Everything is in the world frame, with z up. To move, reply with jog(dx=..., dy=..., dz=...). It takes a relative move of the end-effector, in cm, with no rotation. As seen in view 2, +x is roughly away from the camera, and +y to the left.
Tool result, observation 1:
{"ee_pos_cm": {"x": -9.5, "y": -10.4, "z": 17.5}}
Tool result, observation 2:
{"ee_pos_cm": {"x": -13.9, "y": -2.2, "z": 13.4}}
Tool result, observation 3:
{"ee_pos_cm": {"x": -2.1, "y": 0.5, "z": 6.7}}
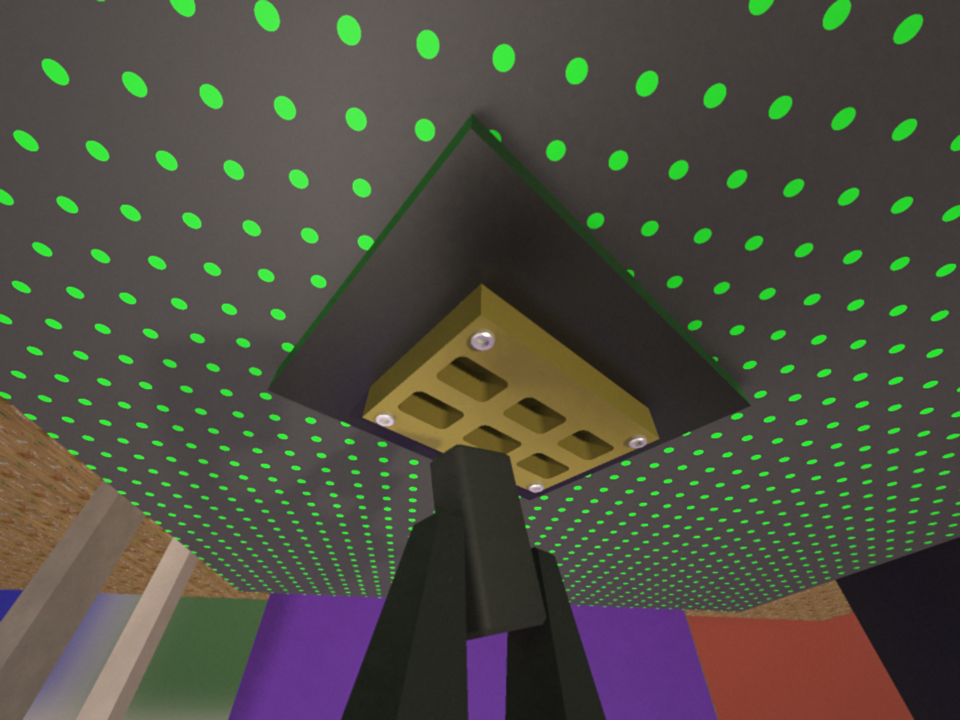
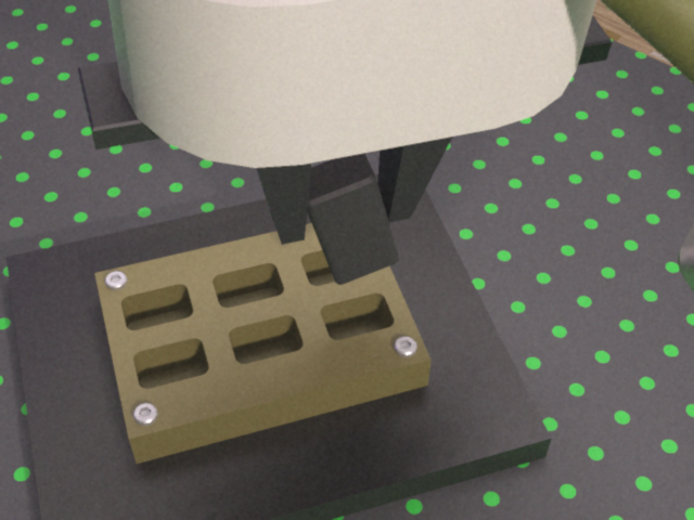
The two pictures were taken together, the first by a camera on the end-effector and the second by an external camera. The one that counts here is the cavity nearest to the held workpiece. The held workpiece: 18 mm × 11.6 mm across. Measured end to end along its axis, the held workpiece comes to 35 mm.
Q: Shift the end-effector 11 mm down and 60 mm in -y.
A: jog(dx=0.0, dy=-6.0, dz=-1.1)
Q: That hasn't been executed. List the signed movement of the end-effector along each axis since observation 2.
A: {"x": 11.8, "y": 2.7, "z": -6.7}
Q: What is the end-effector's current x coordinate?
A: -2.1
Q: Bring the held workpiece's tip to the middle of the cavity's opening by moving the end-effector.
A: jog(dx=0.0, dy=0.1, dz=-2.5)
